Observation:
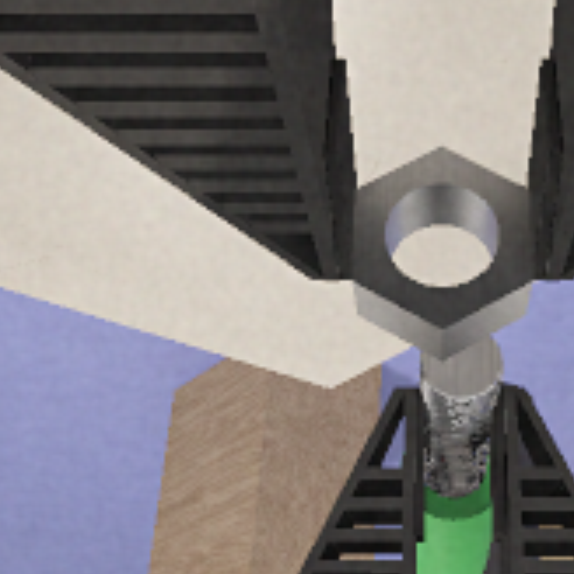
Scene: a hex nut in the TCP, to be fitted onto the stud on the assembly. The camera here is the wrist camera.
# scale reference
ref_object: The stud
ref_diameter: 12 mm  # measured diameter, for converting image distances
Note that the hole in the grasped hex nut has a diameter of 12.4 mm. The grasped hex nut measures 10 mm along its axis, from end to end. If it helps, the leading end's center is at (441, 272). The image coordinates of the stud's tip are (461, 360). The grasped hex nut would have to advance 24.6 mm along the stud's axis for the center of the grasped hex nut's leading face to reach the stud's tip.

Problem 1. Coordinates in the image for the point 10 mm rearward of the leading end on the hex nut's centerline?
(442, 234)
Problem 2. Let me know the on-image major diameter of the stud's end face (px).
83 px
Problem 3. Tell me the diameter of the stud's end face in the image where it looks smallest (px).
76 px
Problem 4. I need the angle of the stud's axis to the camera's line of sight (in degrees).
24°
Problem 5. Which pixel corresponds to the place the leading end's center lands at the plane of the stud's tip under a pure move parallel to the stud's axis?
(439, 358)
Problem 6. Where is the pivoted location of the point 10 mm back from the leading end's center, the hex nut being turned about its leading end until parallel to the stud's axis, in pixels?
(442, 228)
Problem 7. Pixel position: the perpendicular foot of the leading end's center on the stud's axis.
(468, 275)
